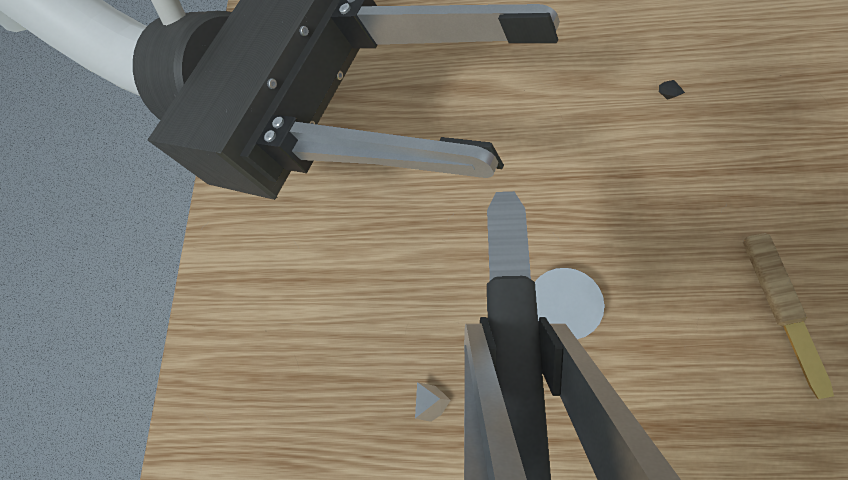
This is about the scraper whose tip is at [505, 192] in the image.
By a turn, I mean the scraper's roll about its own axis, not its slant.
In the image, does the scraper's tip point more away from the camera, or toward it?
away
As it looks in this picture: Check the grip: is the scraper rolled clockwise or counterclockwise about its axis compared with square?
counterclockwise
